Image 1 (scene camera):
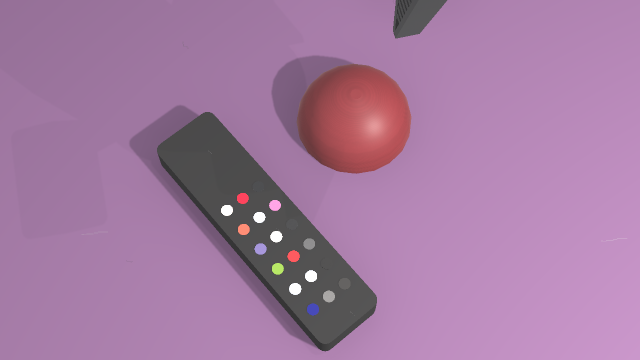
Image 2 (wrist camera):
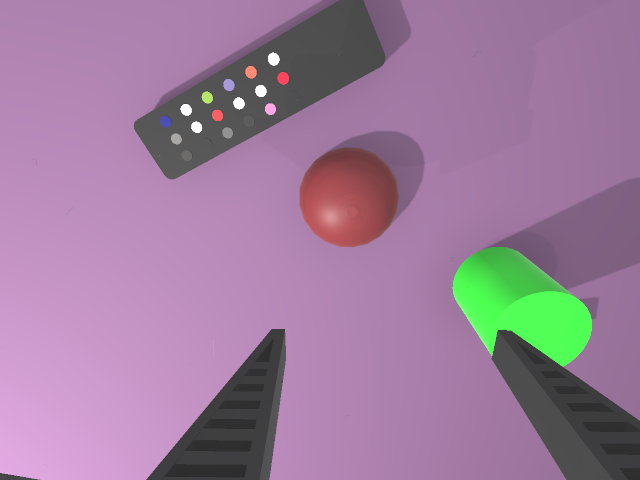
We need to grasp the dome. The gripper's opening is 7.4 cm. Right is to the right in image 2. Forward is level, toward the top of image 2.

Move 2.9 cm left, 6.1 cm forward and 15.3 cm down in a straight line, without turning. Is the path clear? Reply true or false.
false
